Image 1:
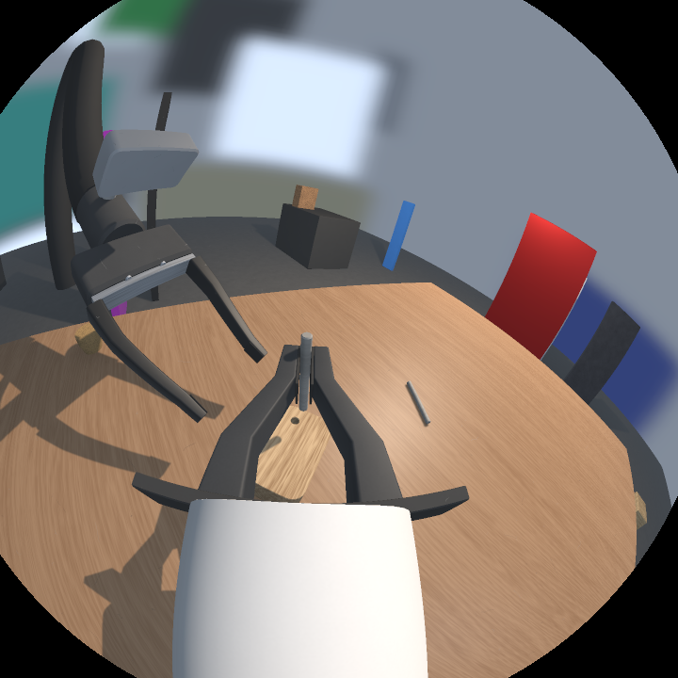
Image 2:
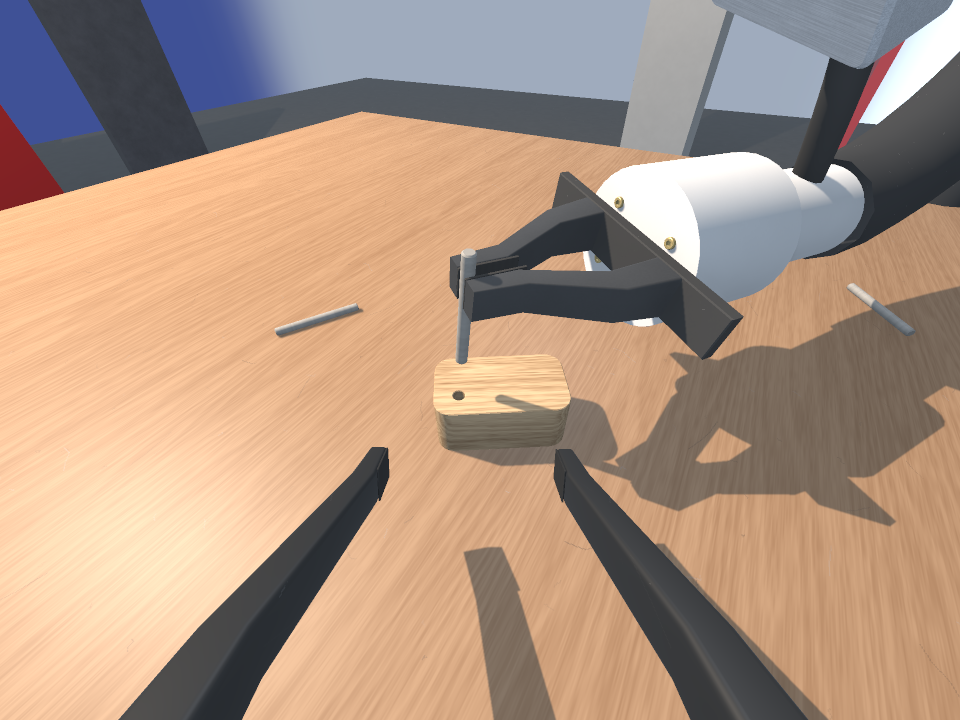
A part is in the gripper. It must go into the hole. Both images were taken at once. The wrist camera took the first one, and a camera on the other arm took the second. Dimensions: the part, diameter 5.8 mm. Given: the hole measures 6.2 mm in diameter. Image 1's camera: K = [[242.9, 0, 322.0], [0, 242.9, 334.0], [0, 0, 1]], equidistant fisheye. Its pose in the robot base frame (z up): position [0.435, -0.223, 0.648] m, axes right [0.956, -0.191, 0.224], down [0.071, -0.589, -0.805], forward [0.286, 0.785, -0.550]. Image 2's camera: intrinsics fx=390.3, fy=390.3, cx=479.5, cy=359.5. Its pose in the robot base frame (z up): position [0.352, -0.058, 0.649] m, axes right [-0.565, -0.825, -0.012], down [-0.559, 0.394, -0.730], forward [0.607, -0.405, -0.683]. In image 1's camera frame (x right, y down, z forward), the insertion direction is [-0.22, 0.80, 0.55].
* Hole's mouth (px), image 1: [294, 420]
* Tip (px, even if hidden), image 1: [303, 408]
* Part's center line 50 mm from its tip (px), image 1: [305, 351]
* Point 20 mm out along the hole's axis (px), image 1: [299, 404]
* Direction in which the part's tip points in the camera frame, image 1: [-0.08, 0.80, 0.60]
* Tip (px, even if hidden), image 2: [461, 360]
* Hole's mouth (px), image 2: [459, 395]
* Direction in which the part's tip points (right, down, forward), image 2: [-0.08, 0.64, 0.76]
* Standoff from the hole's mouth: 2.0 cm
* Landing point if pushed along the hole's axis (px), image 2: [463, 389]
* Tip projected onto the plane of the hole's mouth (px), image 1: [298, 424]

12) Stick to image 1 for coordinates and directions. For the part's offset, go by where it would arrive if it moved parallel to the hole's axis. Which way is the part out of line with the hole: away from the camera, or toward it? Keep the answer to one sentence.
It is out of line toward the camera.

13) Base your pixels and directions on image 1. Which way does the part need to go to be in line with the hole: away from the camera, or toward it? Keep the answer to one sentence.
It needs to go away from the camera.

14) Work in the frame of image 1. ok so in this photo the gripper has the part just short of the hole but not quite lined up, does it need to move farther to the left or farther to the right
farther to the left

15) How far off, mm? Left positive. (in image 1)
-3 mm

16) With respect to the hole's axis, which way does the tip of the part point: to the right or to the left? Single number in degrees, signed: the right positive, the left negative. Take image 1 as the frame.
7.8

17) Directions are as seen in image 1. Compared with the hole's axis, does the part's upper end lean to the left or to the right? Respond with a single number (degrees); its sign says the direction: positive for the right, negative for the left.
-7.8

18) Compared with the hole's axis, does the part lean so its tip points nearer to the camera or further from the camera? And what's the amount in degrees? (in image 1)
Further, 3.6 degrees

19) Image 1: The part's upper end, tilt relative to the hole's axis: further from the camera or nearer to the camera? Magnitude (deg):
Nearer, 3.6 degrees

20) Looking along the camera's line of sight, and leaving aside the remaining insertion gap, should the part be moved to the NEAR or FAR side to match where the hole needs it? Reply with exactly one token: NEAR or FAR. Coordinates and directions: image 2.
NEAR
